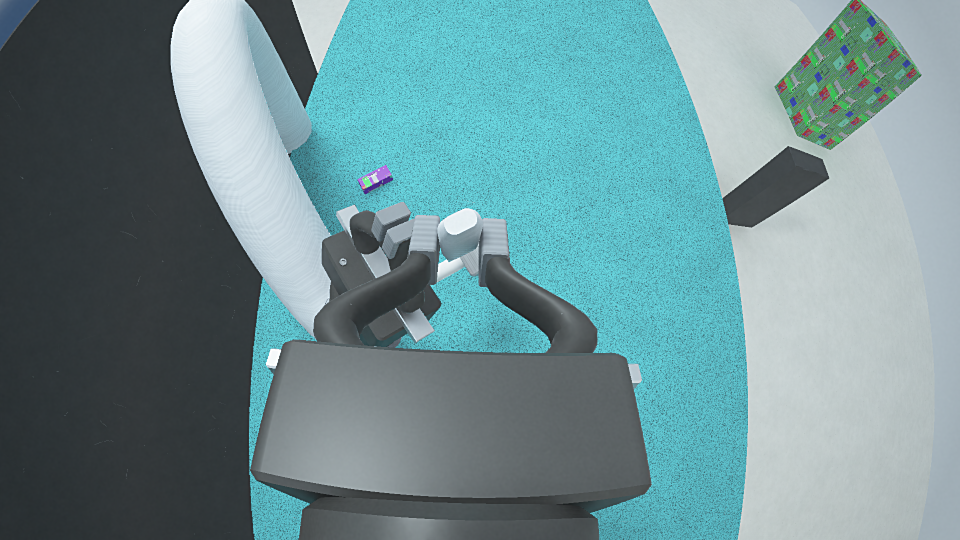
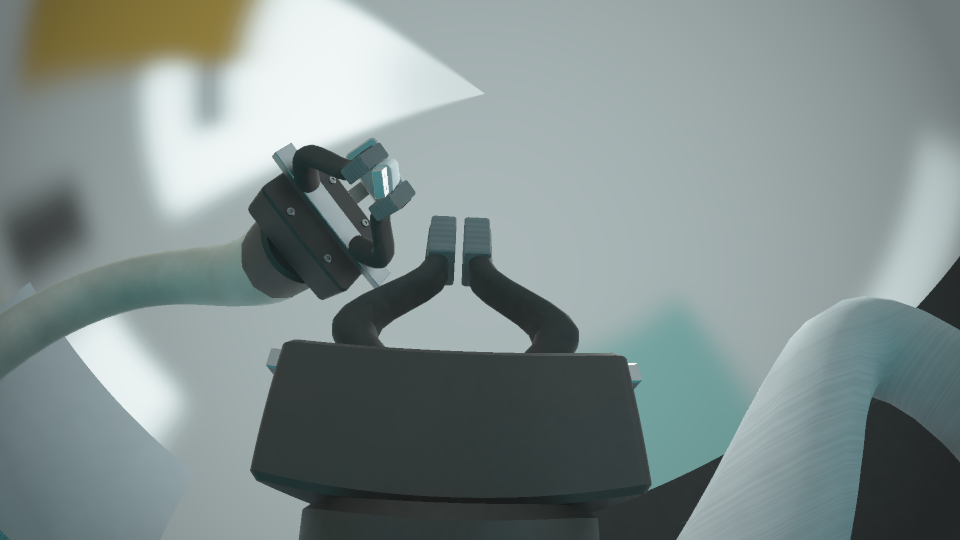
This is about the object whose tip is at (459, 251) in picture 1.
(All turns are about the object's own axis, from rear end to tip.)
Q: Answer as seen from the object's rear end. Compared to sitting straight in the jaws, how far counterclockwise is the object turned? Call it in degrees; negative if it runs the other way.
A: 29.7
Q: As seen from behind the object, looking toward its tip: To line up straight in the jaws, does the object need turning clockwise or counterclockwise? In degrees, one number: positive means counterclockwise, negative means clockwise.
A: -29.7
